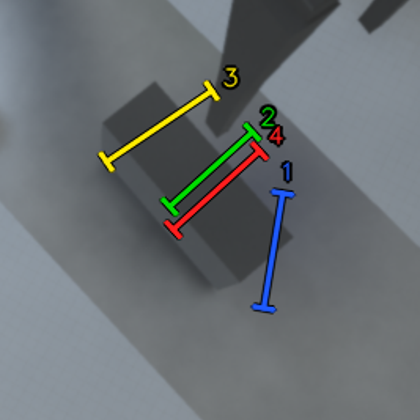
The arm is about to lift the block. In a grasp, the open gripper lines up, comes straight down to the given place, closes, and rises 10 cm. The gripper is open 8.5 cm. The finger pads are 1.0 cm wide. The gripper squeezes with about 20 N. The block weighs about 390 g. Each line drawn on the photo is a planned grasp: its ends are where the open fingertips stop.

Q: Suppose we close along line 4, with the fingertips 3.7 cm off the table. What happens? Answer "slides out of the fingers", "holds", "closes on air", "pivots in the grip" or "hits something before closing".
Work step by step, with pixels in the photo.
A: Open fingertips: (173, 229) and (259, 151)
Way in: clear.
The fingers overlap it by 3.1 cm from their tips.
Width at the pads: 4.6 cm
Once gripped, the pads press on it head-on.
Weight: about 390 g
Center of mass: (188, 191), 1.3 cm horizontally from the middle of where it's gripped
The pads can hold that.
Answer: holds
